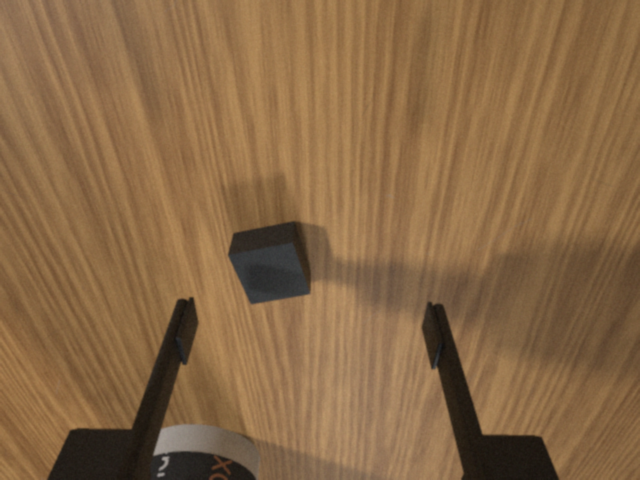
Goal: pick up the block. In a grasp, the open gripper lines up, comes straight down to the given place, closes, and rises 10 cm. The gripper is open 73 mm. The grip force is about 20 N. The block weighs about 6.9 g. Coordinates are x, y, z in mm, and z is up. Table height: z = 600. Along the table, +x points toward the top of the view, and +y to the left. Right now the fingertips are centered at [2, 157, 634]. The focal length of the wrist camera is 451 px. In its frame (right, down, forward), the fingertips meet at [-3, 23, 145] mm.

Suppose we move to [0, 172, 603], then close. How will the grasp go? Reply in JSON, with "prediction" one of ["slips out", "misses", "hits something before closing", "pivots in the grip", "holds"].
{"prediction": "holds"}

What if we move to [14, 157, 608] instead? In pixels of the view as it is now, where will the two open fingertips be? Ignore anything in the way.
[206, 231] and [415, 236]

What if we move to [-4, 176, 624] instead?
[149, 301] and [360, 306]

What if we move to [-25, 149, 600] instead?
[245, 295] and [420, 299]

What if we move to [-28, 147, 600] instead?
[248, 300] and [421, 304]
